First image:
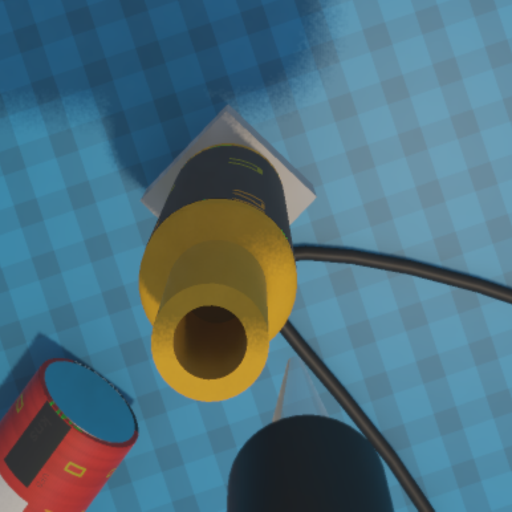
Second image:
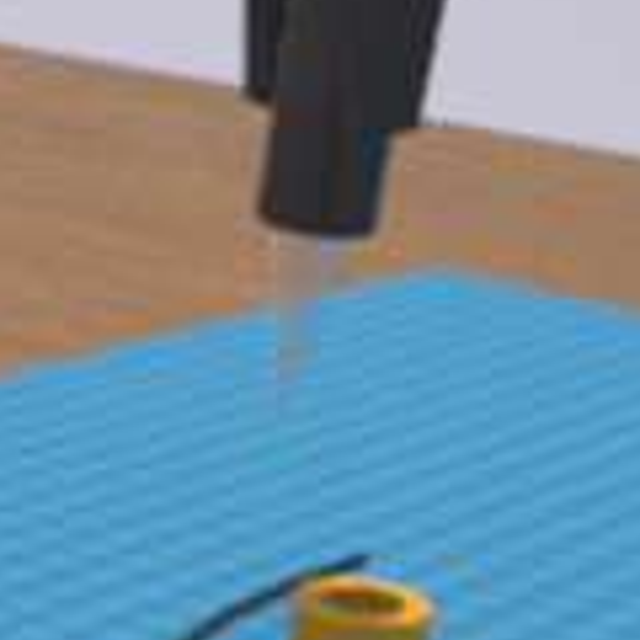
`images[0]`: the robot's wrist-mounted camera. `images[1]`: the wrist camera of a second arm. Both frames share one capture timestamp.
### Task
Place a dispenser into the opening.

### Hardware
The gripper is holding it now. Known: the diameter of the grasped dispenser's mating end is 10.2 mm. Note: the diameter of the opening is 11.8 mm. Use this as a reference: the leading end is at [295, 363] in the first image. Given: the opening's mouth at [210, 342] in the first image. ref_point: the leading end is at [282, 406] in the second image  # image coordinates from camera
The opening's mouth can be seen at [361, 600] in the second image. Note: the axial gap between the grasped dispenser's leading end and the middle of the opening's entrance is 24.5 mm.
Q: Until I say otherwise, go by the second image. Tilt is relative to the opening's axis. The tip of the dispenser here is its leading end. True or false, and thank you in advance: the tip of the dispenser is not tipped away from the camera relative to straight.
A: True

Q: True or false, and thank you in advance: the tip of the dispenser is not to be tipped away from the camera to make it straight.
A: False

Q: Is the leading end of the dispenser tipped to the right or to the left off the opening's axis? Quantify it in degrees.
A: left, 4°

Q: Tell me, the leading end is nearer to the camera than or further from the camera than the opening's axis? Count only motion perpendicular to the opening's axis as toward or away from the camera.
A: further
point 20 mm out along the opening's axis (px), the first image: [202, 401]
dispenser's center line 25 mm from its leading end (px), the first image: [307, 490]
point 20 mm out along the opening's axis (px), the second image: [377, 458]
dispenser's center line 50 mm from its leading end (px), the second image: [349, 27]
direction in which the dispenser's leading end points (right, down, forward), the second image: [-0.14, 0.94, 0.30]
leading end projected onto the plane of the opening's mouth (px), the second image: [265, 578]
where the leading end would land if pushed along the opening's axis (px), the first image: [287, 298]

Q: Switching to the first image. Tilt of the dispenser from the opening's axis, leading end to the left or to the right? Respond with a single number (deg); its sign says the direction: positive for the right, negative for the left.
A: 0
